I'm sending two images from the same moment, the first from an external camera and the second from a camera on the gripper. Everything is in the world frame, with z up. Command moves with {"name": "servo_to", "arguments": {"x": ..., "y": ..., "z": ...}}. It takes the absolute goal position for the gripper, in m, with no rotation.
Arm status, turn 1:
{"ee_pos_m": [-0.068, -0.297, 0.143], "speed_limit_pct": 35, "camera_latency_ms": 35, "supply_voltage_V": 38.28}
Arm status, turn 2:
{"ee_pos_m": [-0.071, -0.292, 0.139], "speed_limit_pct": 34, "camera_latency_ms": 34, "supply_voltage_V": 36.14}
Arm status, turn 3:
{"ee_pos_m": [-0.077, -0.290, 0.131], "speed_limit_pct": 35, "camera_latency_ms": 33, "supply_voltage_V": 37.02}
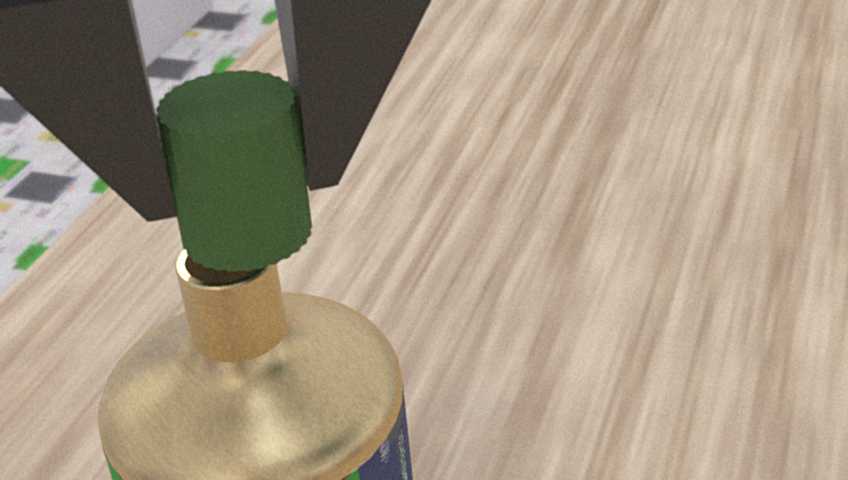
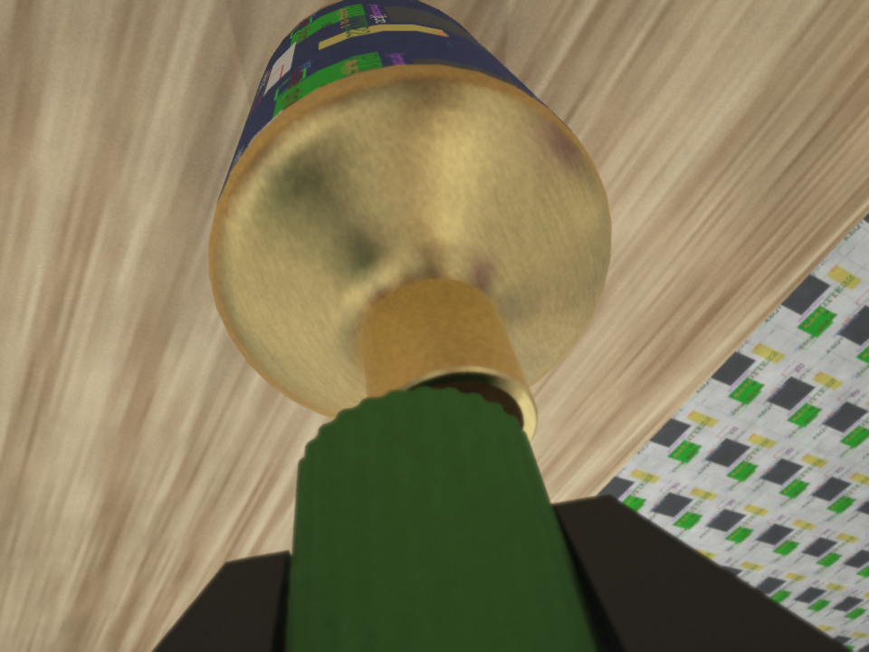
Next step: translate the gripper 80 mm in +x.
{"name": "servo_to", "arguments": {"x": 0.003, "y": -0.290, "z": 0.131}}
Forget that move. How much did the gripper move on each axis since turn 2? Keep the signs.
[-0.006, 0.002, -0.008]
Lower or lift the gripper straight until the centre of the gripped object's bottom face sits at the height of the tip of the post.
{"name": "servo_to", "arguments": {"x": -0.077, "y": -0.290, "z": 0.126}}
